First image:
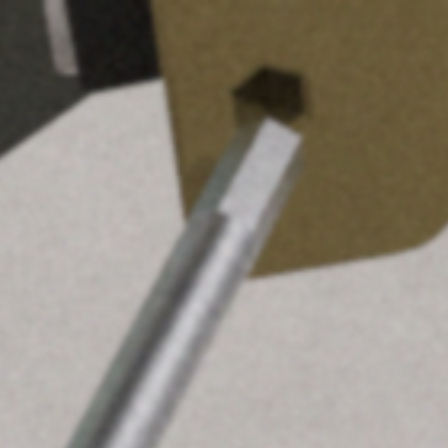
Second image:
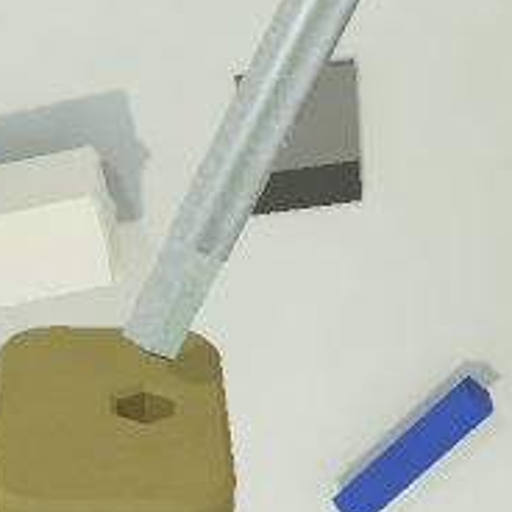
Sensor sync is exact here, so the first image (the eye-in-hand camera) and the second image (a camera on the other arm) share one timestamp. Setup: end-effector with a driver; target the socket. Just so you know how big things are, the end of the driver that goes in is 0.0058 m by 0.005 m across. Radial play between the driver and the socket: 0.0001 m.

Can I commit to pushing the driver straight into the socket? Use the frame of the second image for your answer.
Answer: Not yet. Tilt the driver's tail end 25 degrees left and 14 degrees towards the camera, pivoting on its tip. Turn it 4 degrees counterclockwise, as seen from its tail end. Then slide it straight in.

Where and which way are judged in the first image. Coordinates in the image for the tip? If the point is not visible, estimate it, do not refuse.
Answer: [271, 144]

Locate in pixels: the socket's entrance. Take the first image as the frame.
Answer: [268, 106]

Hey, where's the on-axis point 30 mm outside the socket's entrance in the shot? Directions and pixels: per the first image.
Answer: [290, 322]

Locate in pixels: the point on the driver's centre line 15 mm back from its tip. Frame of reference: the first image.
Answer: [194, 291]

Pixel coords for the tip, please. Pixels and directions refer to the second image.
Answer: [146, 346]

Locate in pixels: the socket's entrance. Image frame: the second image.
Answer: [145, 402]

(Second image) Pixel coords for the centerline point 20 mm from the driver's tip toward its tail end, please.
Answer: [251, 138]

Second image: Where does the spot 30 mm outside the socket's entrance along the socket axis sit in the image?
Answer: [153, 77]

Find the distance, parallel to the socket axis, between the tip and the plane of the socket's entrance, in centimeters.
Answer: 0.58 cm

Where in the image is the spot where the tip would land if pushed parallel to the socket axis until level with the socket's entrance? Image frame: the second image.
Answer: [145, 402]

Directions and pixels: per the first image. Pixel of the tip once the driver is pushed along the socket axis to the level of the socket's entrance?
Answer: [268, 107]
